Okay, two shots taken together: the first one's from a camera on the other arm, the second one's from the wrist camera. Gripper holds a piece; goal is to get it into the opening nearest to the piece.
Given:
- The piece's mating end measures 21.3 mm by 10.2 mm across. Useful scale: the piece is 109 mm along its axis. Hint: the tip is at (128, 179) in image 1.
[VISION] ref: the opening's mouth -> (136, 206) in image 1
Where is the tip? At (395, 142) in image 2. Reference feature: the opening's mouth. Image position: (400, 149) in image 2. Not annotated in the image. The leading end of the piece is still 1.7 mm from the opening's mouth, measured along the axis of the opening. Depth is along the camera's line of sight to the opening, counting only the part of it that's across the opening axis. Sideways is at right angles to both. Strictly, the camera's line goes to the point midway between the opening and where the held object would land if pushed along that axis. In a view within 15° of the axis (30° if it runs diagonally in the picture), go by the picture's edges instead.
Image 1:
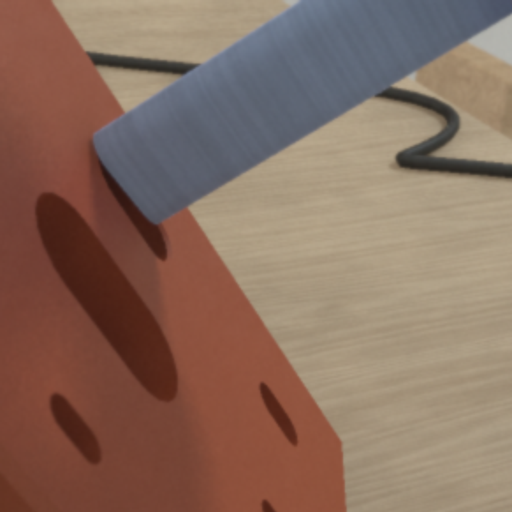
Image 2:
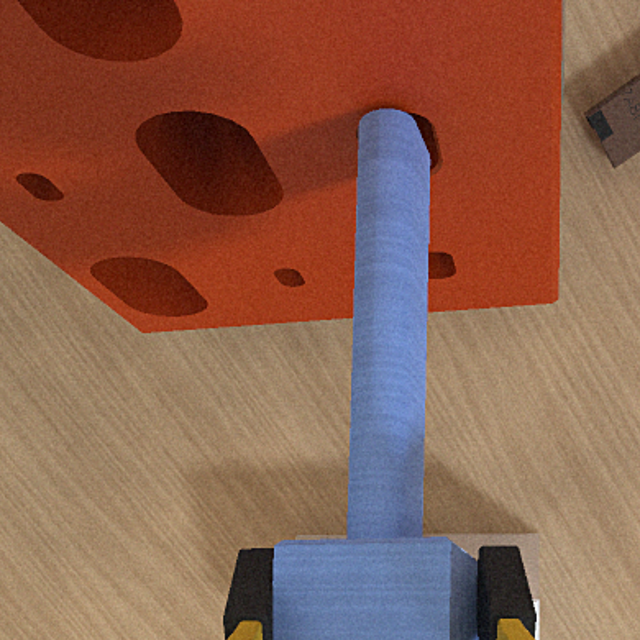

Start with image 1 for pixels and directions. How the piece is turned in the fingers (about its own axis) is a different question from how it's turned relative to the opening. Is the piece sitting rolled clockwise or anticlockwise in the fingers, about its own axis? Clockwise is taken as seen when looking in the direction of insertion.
Anticlockwise
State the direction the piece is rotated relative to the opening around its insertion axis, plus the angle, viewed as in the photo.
counterclockwise, 6°
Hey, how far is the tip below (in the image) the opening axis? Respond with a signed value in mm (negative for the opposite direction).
-5
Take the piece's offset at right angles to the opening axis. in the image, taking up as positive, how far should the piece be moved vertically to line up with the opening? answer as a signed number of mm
-5 mm
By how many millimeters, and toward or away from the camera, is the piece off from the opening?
2 mm toward the camera.
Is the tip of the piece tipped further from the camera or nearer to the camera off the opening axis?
Further
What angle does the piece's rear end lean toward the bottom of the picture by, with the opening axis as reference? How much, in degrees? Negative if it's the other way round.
-2
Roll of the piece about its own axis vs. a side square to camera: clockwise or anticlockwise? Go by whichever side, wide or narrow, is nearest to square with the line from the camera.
Anticlockwise
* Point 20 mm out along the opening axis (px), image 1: (224, 157)
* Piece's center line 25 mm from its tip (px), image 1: (237, 111)
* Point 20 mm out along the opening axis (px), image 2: (401, 252)
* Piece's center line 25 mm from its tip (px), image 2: (392, 273)
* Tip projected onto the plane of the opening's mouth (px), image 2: (395, 133)
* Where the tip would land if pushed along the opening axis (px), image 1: (120, 183)
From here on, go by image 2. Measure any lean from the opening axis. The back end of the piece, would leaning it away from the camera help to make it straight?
Yes
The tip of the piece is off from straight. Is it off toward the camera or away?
away
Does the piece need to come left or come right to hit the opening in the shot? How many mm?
Right, 1 mm
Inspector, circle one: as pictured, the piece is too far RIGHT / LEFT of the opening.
Left
